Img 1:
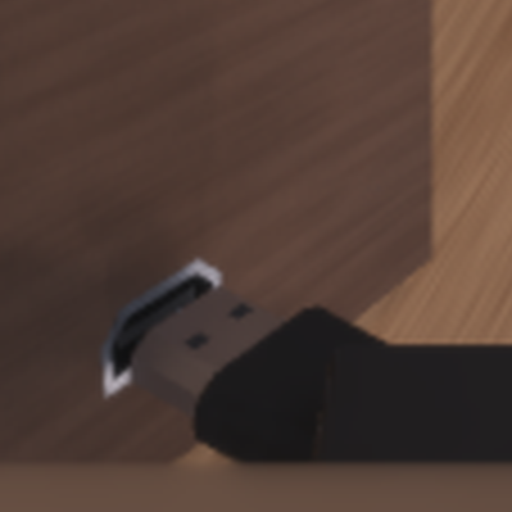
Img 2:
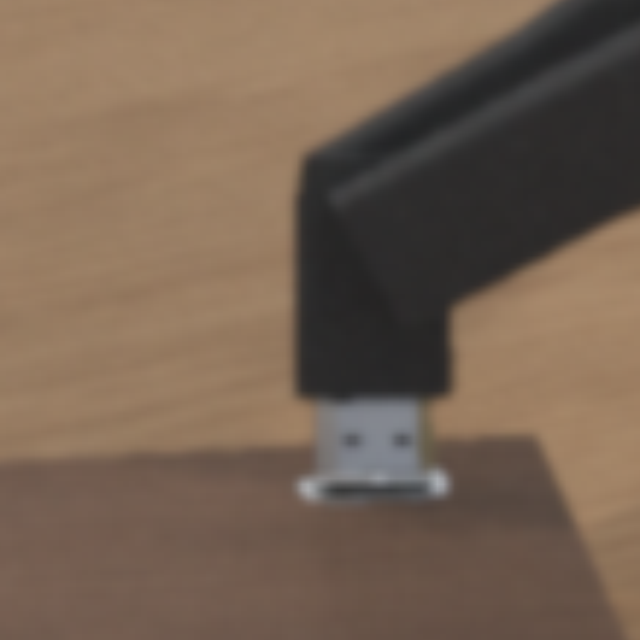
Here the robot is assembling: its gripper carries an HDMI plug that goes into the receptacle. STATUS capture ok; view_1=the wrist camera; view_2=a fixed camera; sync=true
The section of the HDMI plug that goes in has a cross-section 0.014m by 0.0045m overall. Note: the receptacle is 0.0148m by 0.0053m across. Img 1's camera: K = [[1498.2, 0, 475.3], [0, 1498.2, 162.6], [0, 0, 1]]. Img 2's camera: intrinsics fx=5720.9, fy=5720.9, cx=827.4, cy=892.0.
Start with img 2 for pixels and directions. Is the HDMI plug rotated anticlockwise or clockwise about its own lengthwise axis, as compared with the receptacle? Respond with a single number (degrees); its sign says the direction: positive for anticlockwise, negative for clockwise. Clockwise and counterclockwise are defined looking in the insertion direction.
1
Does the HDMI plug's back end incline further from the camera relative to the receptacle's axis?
Yes
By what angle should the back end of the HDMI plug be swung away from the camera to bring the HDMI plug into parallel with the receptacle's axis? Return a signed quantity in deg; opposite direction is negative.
-13
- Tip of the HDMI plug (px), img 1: (180, 325)
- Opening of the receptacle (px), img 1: (163, 319)
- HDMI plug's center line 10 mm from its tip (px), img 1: (266, 373)
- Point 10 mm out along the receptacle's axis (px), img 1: (251, 345)
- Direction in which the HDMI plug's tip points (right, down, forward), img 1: [-0.84, -0.40, 0.36]
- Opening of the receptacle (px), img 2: (374, 488)
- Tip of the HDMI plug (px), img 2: (375, 473)
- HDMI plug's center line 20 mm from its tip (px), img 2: (373, 306)
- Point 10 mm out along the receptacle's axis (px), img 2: (373, 410)
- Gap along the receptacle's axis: 0.0020 m
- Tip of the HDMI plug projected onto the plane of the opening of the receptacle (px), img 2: (375, 488)
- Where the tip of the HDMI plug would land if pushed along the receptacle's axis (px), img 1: (163, 320)
